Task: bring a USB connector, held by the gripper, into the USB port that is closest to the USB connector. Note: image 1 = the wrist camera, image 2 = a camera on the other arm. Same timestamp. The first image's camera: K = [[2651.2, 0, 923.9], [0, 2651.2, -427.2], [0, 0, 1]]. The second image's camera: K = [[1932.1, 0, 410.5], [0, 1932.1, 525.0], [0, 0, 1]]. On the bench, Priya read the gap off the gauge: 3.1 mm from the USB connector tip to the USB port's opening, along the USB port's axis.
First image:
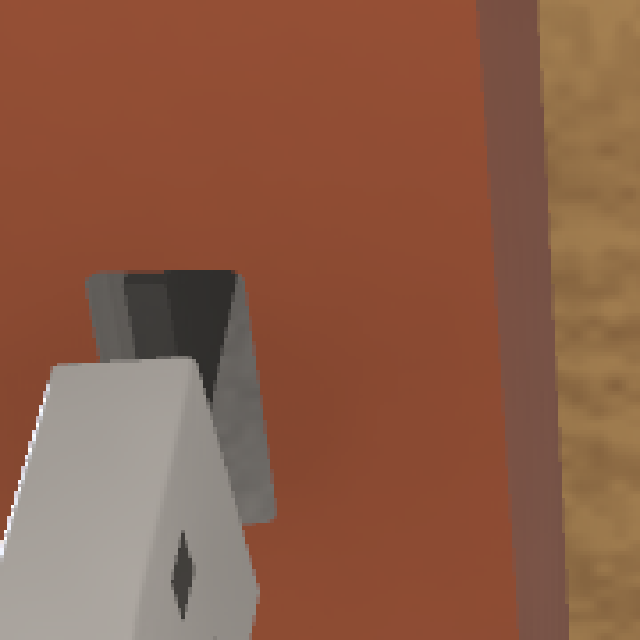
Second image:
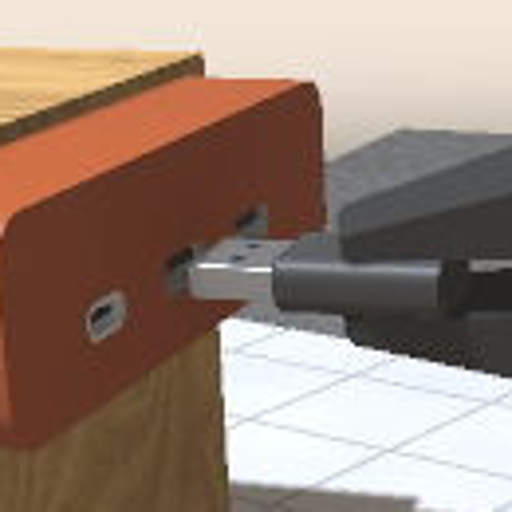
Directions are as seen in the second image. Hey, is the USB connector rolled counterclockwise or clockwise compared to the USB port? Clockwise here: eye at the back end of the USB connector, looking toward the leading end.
counterclockwise
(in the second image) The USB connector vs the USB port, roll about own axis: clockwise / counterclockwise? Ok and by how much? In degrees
counterclockwise, 4°
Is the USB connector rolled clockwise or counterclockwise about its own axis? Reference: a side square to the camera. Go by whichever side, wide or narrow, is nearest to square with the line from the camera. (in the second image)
counterclockwise
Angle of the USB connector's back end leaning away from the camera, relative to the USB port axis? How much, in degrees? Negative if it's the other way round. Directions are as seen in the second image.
-1
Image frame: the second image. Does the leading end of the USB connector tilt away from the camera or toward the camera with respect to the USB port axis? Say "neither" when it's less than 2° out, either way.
neither
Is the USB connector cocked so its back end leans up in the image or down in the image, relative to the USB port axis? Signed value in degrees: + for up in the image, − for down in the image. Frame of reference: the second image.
1
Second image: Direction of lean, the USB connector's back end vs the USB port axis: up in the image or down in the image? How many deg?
up, 1°
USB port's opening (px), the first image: (184, 402)
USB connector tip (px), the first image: (160, 479)
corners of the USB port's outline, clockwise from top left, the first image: (83, 272), (243, 269), (278, 522), (130, 527)
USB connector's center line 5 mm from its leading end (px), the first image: (129, 614)
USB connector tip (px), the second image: (206, 267)
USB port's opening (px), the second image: (185, 268)
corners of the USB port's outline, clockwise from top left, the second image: (164, 260), (202, 239), (204, 275), (167, 298)
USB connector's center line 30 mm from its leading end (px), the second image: (423, 276)
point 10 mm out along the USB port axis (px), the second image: (255, 272)
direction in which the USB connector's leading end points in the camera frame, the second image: [-0.95, -0.08, 0.30]
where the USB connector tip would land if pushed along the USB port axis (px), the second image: (185, 266)
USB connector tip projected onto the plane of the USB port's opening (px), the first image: (176, 403)
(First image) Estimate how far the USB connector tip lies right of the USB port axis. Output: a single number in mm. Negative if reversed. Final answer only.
-0.2
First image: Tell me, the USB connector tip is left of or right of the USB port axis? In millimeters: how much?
left, 0.2 mm
